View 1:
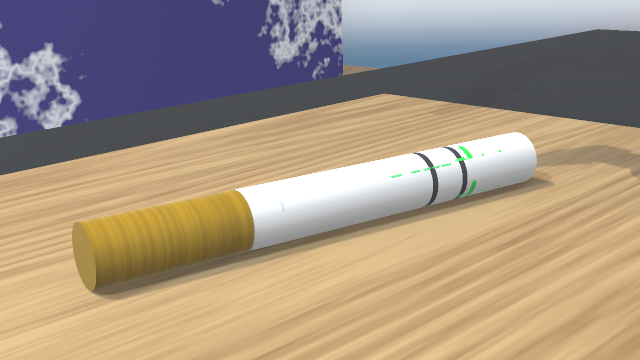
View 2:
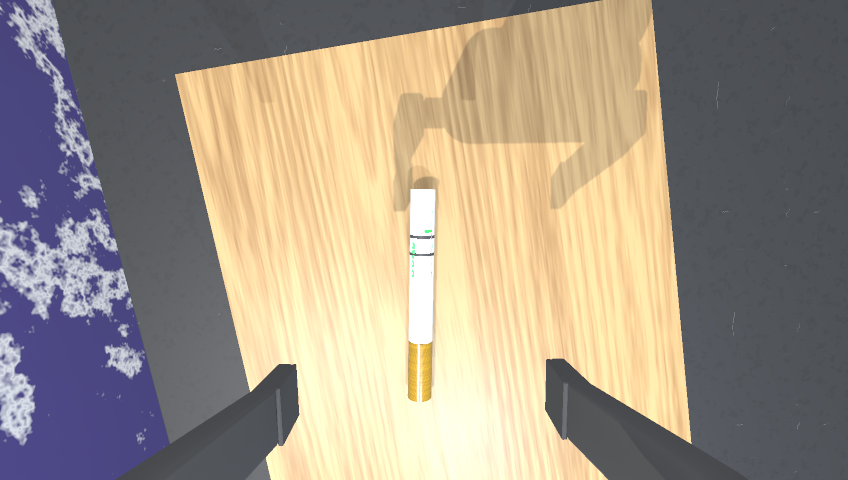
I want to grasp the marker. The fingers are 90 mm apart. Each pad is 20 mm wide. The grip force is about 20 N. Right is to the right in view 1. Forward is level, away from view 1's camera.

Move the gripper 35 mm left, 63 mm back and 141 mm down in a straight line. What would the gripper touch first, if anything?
The table
